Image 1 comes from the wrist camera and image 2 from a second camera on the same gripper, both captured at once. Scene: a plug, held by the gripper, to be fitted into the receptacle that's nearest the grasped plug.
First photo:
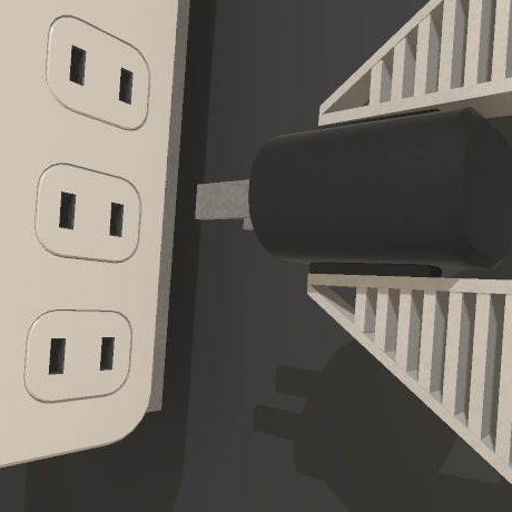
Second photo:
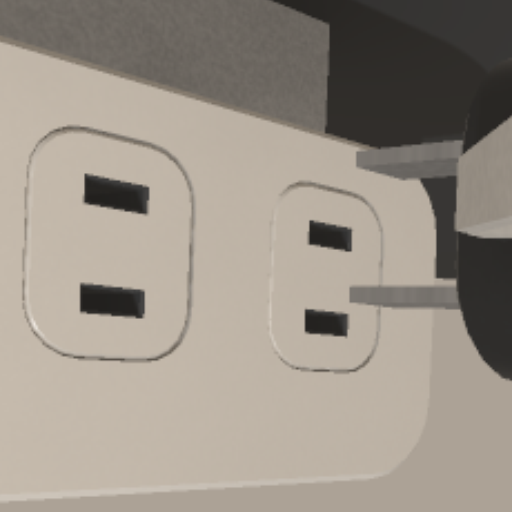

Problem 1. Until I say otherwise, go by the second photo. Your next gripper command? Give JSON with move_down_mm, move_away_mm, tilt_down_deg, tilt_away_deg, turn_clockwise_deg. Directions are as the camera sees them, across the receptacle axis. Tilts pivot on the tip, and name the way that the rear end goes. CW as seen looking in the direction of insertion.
{"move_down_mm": 0.3, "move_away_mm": 0.0, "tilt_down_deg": 0, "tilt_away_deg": 0, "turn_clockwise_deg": 0}
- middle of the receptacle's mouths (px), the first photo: (93, 215)
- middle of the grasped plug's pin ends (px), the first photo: (222, 208)
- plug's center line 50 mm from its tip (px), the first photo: (474, 194)
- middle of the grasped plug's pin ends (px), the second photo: (374, 232)
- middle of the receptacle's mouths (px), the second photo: (115, 248)
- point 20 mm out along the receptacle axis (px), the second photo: (221, 242)
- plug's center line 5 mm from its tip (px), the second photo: (412, 230)
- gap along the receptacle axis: 43 mm
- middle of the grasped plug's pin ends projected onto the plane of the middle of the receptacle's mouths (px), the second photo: (115, 245)
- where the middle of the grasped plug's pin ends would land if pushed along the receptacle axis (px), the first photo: (94, 215)
